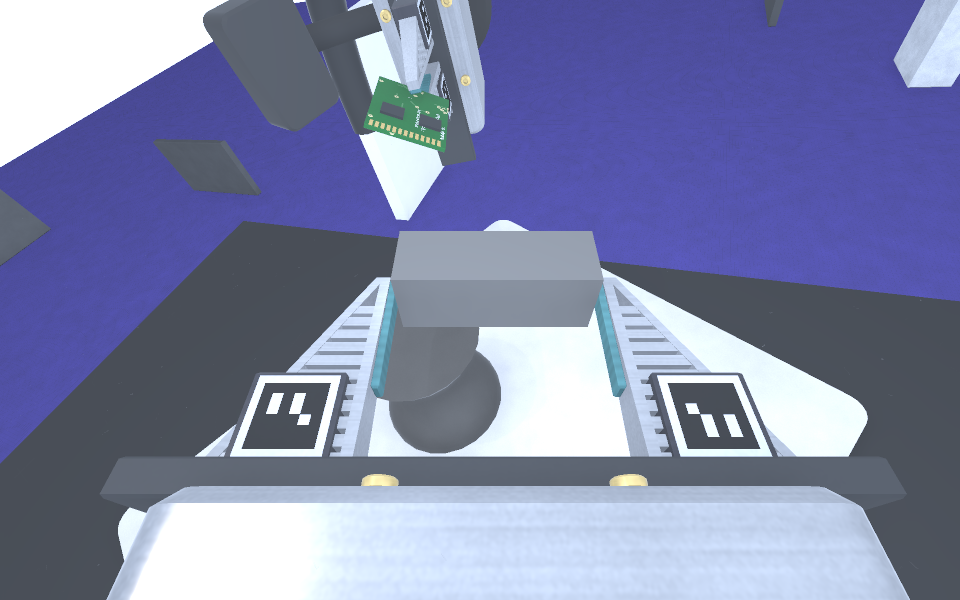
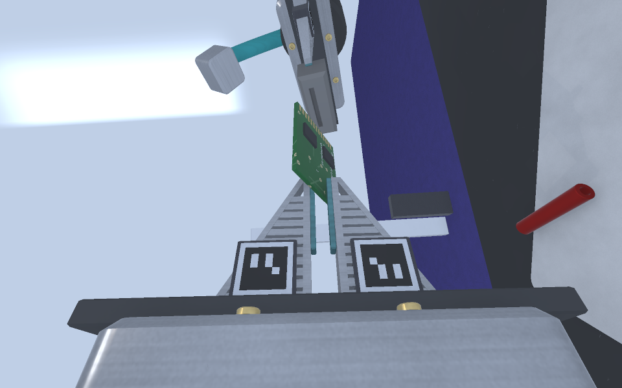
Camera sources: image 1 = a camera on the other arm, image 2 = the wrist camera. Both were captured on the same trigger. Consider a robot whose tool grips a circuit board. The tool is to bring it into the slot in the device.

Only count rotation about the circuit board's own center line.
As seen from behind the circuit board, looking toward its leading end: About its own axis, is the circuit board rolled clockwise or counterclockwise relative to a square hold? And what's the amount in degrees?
Counterclockwise, 32 deg
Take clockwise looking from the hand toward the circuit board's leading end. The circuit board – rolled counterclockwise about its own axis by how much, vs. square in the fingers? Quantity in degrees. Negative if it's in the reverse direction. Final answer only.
32
